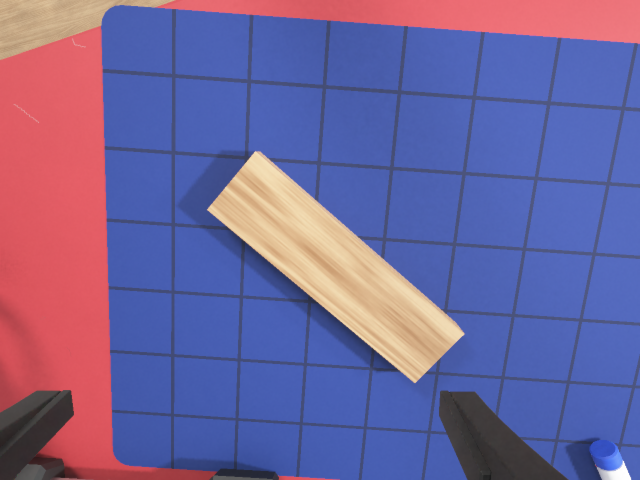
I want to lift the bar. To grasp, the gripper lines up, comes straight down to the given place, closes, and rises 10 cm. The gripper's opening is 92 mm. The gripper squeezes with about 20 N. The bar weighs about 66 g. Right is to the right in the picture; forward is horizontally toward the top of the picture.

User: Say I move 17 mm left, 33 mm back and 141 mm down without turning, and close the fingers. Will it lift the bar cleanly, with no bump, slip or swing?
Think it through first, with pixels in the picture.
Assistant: Open fingertips: (187, 316) and (343, 316)
Their height above the table: 14 mm
Way in: a finger hits the bar at (344, 323).
Answer: No

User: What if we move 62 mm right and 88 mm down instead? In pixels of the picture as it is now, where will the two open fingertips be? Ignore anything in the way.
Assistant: (319, 292) and (524, 292)
